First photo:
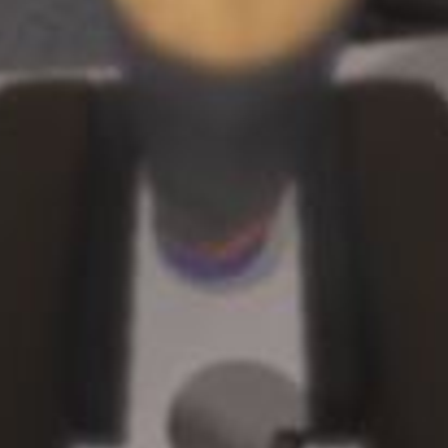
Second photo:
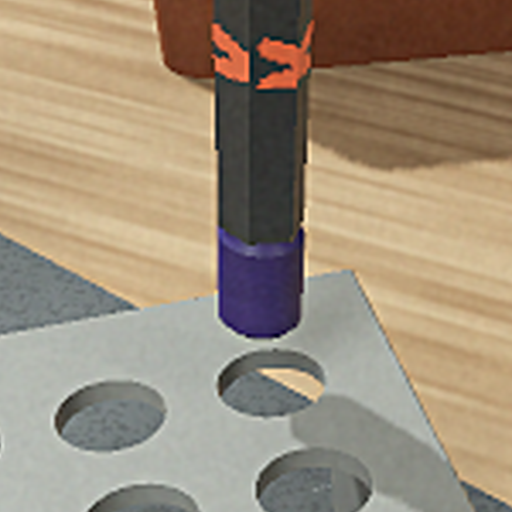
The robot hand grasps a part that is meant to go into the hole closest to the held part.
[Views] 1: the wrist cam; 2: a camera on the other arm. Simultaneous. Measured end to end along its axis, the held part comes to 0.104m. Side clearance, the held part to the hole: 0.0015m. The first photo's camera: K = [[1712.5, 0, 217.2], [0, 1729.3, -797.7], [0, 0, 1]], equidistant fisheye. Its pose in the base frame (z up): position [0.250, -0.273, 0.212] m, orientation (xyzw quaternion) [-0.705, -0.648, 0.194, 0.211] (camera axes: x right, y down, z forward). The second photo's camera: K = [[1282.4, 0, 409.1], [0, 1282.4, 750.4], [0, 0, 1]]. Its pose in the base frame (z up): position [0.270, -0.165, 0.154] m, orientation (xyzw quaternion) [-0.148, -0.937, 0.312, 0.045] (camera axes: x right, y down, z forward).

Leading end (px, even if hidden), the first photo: x=211, y=230
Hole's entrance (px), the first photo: x=220, y=225
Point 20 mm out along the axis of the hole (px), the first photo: x=221, y=227
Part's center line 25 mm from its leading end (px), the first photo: x=213, y=191
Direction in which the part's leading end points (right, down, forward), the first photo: [-0.01, 0.64, 0.77]
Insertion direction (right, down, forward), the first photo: [0.00, 0.55, 0.84]
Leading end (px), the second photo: x=260, y=321
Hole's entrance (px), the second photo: x=271, y=382
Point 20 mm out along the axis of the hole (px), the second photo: x=250, y=197
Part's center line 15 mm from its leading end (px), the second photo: x=261, y=174
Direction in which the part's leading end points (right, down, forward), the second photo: [-0.10, 0.61, 0.79]
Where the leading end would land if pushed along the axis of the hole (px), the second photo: x=266, y=378
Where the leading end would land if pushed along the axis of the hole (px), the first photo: x=211, y=229

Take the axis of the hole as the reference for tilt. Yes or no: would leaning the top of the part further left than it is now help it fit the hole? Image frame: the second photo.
yes

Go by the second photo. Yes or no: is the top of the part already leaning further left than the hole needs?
no

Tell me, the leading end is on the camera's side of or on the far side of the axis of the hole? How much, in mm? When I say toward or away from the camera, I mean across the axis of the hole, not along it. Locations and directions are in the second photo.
0.7 mm to the far side

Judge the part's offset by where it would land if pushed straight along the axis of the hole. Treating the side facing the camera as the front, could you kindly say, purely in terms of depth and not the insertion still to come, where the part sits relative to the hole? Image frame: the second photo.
Behind it

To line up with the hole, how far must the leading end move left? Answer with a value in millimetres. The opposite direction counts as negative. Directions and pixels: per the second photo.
-0.4

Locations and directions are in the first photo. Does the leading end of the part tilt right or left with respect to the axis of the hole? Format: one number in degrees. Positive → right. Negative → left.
-1
